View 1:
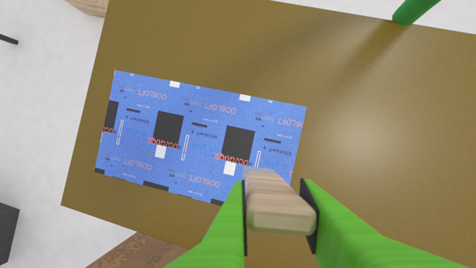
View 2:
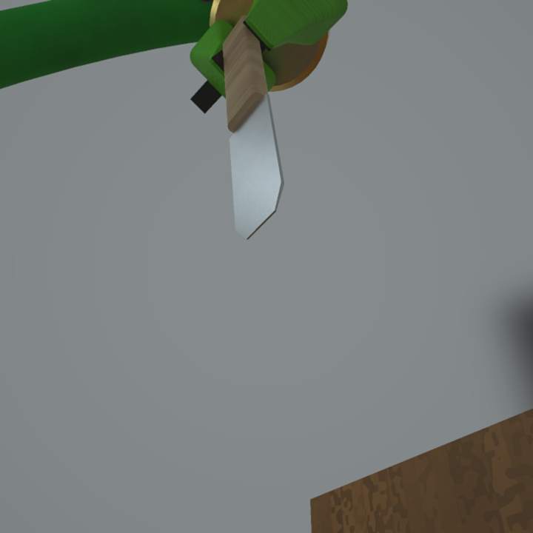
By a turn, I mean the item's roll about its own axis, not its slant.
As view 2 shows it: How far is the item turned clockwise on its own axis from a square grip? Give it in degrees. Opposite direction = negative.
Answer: -6
